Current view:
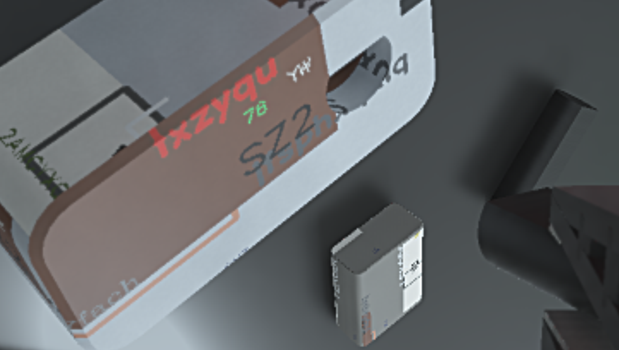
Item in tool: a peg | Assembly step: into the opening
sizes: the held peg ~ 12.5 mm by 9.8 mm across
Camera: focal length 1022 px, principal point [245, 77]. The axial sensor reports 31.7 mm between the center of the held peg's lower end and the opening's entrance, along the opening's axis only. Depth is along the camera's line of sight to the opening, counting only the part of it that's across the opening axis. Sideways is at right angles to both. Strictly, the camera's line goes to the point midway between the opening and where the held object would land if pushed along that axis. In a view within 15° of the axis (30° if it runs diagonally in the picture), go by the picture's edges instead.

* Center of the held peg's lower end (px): [515, 220]
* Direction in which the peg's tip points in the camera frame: [-0.49, -0.21, 0.85]
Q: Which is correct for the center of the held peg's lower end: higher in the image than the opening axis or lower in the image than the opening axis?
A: Lower
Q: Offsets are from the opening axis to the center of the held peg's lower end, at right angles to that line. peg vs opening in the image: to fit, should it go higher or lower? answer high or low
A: high
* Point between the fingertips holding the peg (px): [616, 269]
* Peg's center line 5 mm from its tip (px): [545, 234]
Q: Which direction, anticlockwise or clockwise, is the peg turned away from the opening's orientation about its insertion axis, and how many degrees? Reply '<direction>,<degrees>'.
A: clockwise,26
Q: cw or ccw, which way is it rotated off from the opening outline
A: cw
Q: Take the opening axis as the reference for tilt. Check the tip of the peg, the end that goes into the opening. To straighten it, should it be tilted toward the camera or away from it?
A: Toward the camera
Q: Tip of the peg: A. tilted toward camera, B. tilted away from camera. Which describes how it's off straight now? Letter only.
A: B
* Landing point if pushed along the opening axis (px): [343, 95]
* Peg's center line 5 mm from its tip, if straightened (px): [547, 244]
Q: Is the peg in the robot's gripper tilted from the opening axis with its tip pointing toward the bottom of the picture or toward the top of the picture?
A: Down
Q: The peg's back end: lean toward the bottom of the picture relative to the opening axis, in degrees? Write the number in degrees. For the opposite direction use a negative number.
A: -9
